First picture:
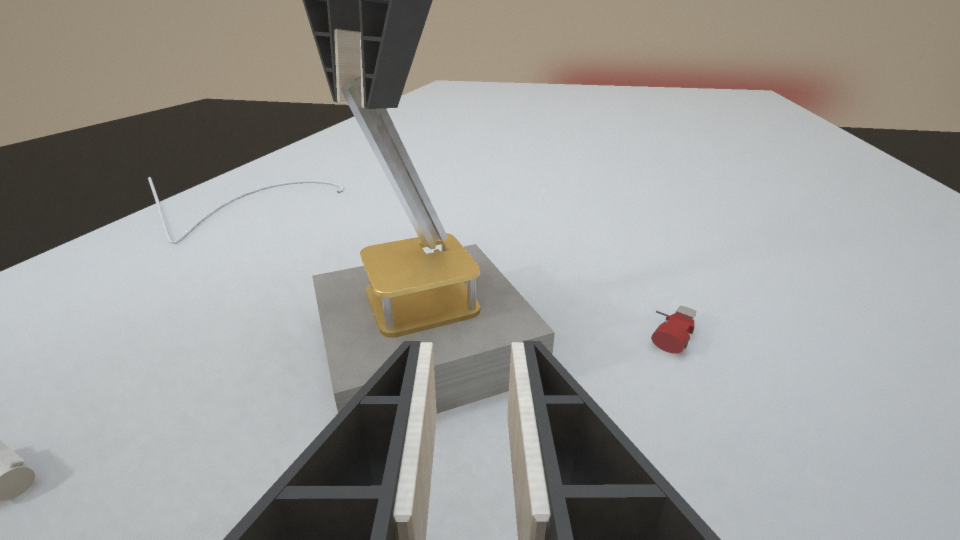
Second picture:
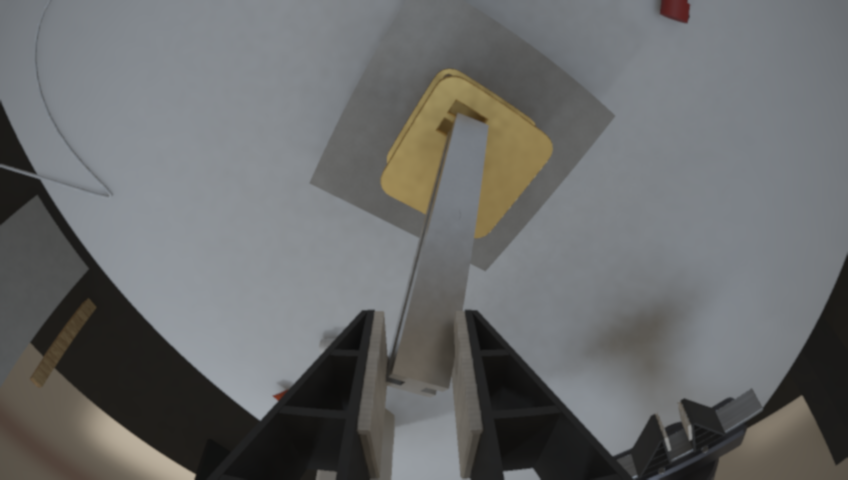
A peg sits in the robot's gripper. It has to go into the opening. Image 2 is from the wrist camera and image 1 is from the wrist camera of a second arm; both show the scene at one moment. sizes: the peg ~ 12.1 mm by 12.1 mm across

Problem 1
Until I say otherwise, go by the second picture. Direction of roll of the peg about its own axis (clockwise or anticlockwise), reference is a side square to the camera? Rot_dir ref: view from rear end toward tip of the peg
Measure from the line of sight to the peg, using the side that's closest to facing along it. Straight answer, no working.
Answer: clockwise
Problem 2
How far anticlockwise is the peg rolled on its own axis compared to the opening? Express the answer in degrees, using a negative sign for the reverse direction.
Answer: 11
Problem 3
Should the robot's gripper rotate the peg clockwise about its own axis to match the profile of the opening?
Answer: yes
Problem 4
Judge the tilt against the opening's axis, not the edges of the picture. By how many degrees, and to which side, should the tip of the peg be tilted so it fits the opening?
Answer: 16° to the left
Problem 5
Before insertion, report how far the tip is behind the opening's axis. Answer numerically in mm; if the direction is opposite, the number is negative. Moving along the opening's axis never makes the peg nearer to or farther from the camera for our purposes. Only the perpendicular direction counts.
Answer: 2
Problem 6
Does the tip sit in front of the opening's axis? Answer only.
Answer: no
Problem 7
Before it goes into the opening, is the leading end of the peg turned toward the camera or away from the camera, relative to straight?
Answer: toward
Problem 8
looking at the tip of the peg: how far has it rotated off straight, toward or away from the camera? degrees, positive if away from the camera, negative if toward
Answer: -14°
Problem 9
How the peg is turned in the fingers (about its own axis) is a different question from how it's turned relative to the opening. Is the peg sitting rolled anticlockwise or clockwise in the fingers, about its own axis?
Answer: clockwise
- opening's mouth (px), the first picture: (434, 246)
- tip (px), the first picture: (434, 240)
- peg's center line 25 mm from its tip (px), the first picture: (416, 204)
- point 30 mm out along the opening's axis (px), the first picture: (431, 198)
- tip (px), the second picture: (467, 131)
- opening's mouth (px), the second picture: (462, 124)
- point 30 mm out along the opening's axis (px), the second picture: (469, 150)
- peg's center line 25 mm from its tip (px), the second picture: (458, 173)
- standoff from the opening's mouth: 5 mm
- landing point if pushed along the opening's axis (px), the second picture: (465, 127)
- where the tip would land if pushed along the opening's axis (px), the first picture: (435, 248)
